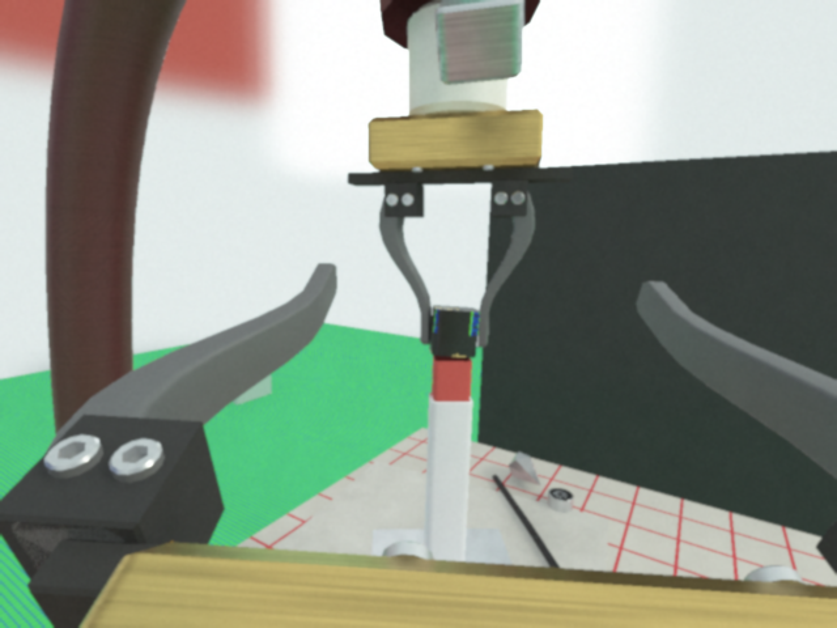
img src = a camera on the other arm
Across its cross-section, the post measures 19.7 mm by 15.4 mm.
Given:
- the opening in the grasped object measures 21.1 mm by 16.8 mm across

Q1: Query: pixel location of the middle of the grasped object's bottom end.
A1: (451, 353)

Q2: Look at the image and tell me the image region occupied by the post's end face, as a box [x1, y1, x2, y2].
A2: [432, 354, 472, 362]

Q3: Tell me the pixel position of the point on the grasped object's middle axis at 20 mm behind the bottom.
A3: (455, 316)

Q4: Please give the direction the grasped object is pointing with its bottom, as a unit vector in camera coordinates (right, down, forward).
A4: [-0.08, 0.99, 0.13]

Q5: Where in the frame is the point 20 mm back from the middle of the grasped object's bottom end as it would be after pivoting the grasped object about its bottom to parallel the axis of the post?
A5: (453, 316)

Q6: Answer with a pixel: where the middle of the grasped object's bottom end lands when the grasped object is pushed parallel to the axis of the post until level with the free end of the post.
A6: (451, 357)

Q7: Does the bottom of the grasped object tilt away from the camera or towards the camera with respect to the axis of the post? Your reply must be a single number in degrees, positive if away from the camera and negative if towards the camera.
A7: -2

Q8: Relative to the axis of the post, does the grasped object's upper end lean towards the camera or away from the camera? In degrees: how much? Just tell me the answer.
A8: away, 2°

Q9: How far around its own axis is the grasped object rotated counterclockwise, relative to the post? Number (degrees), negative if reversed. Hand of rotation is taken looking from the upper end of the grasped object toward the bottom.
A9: 0

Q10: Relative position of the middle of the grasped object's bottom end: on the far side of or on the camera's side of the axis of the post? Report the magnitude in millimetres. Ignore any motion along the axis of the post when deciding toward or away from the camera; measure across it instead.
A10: Unclear from this view: probably between 5.0 mm to the camera's side and 7.0 mm to the far side. I'd look again from closer, or from another side.

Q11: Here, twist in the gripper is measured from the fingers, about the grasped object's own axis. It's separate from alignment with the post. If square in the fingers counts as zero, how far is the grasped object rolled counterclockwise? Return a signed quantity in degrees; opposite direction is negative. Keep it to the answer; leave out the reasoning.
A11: 16
